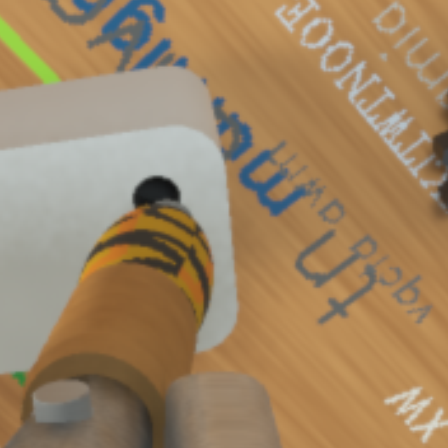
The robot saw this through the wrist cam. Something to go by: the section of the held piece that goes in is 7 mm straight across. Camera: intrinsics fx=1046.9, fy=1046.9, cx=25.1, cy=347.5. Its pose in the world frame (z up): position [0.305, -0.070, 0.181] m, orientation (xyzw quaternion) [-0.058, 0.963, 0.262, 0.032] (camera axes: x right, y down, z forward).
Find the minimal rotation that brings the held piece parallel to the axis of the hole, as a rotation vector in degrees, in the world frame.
[-6, -8, 0]
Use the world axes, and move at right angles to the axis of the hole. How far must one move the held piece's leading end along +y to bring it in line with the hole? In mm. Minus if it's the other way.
7.0
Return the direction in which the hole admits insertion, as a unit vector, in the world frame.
[0.00, 0.00, -1.00]
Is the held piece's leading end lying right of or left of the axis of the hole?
Right
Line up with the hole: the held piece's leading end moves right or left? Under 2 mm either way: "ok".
ok
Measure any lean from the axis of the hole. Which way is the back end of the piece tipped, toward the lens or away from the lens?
Toward the lens
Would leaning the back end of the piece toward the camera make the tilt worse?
Yes
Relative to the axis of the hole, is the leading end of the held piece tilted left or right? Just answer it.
Right
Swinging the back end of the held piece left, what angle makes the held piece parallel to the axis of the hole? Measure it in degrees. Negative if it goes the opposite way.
-7
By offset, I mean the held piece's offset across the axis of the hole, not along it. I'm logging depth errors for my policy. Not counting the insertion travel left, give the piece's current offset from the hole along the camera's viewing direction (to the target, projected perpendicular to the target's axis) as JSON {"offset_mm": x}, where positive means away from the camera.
{"offset_mm": -6.9}
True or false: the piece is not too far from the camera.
True
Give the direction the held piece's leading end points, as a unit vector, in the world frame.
[-0.14, 0.11, -0.98]
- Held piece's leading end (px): (167, 226)
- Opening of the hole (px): (156, 198)
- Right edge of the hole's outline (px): (180, 196)
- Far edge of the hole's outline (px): (157, 220)
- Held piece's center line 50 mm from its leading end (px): (106, 394)
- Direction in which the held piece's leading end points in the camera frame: [0.22, -0.38, 0.90]
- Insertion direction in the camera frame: [0.09, -0.50, 0.86]
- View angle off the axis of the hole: 22°
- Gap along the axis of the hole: 26.8 mm
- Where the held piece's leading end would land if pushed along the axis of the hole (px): (163, 153)
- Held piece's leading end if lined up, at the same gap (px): (159, 277)
